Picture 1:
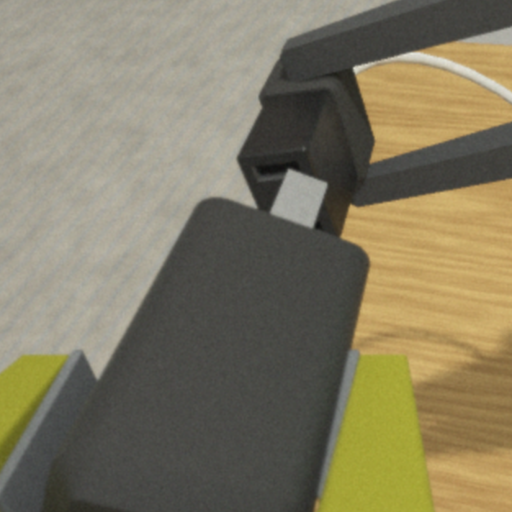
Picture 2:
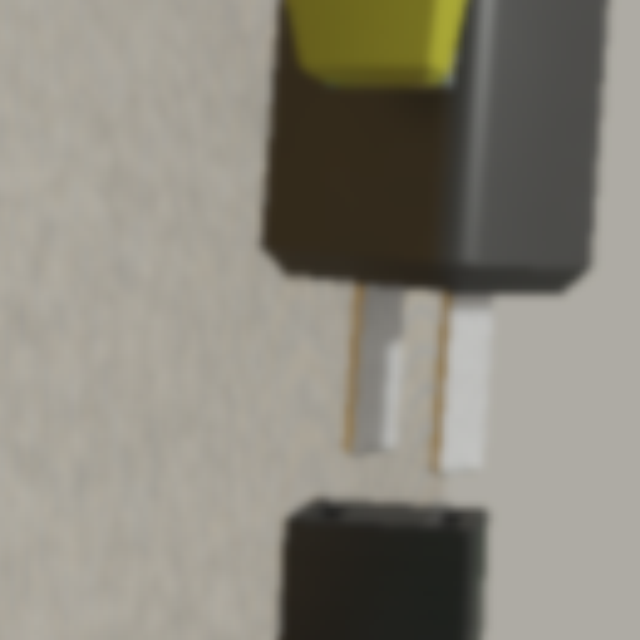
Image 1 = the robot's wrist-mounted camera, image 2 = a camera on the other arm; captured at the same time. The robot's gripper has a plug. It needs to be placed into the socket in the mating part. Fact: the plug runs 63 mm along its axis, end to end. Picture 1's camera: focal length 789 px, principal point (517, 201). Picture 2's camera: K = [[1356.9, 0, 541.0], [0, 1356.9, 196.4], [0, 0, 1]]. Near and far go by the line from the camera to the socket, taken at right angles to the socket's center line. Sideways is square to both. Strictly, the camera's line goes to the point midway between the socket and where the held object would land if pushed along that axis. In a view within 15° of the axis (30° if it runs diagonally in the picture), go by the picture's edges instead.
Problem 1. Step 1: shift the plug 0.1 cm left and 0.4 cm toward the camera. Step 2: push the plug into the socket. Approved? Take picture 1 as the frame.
No. That move goes the wrong way. Twist the plug 33.8° counterclockwise, as seen from its back end. Shift the plug 0.1 cm left and 0.4 cm away from the camera. Then push it straight in.

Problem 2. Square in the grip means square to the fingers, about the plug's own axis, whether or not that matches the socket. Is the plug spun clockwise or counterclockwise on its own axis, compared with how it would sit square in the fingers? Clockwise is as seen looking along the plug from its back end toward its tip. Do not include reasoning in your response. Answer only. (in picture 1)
clockwise

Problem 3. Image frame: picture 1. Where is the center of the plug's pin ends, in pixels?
(296, 208)

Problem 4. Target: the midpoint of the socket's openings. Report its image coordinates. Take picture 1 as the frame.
(289, 201)

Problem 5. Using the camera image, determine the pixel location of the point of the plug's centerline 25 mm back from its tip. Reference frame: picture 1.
(254, 316)

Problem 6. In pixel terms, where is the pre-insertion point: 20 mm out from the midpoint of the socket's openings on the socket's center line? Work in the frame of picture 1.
(259, 282)

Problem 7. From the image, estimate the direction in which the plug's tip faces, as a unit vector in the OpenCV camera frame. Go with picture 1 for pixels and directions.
[0.00, -0.58, 0.81]

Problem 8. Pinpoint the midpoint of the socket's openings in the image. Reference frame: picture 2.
(389, 512)

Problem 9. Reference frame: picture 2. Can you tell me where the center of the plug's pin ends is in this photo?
(411, 462)

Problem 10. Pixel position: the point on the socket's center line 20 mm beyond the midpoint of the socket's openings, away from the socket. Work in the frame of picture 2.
(398, 324)

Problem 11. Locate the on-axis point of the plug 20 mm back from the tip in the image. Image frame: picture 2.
(424, 270)

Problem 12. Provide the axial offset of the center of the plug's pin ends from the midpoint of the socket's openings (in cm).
0.6 cm

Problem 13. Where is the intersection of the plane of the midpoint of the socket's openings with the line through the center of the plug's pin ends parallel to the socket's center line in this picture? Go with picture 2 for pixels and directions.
(408, 519)

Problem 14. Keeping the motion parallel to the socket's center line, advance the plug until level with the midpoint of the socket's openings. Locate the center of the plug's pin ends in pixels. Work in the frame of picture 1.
(304, 186)
